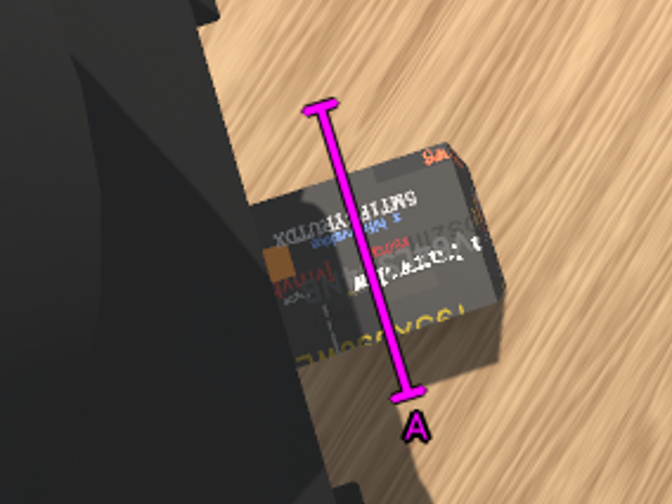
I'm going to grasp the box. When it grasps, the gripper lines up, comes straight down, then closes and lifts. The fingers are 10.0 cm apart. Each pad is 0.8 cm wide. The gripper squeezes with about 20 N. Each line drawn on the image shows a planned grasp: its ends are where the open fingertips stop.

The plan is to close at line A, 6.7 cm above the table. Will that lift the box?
Yes.
